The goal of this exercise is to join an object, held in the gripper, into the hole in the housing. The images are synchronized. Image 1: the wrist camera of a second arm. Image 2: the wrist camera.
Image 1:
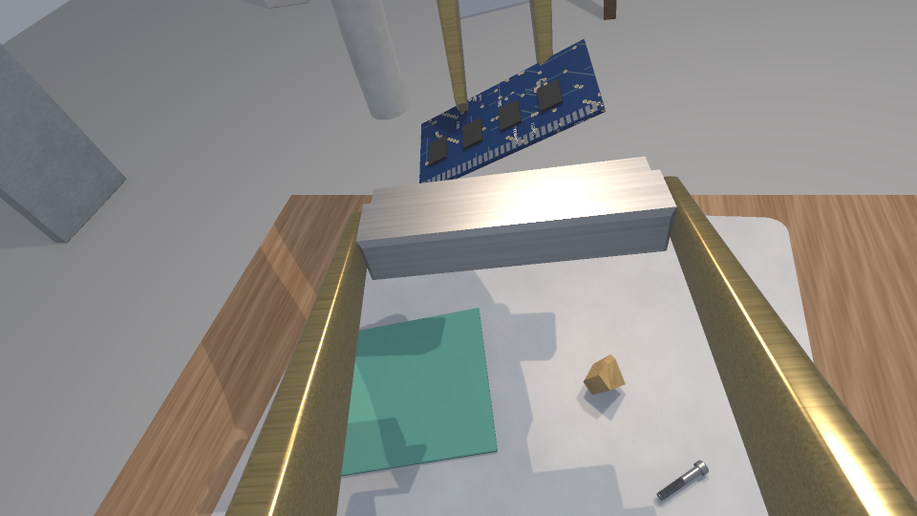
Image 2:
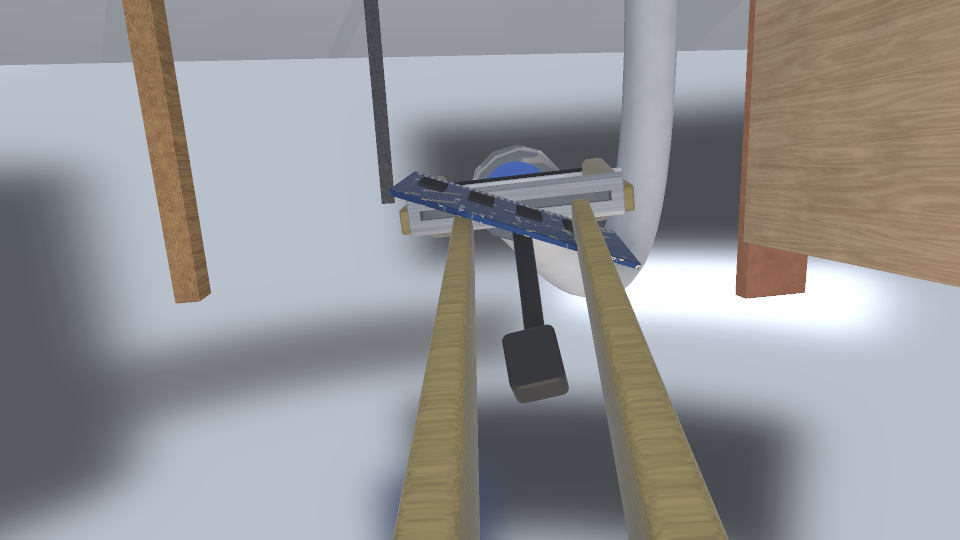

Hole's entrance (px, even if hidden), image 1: (506, 189)
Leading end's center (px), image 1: (504, 155)
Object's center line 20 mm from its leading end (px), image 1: (500, 113)
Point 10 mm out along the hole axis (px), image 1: (504, 167)
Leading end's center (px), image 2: (514, 203)
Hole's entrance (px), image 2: (514, 205)
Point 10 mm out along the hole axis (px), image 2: (514, 207)
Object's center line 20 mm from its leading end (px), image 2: (515, 217)
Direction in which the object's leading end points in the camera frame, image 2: [0.06, -0.30, 0.95]
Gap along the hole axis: 18.2 mm
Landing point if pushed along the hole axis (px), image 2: (514, 201)
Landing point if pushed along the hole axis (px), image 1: (508, 193)
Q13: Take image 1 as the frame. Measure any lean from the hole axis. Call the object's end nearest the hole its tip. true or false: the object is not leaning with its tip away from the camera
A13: false
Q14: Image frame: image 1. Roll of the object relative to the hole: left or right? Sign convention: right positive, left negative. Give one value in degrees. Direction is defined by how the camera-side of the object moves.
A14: -23.2
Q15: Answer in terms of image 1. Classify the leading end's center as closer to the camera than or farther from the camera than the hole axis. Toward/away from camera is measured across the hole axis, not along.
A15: Farther
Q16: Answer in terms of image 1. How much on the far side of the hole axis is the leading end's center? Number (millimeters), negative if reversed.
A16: 1.6
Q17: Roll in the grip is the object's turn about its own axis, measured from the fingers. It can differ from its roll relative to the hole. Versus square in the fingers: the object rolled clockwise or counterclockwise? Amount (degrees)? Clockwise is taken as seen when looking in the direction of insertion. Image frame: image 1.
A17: 23.2° clockwise
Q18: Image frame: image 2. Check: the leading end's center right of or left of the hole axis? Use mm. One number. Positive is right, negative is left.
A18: 0.2
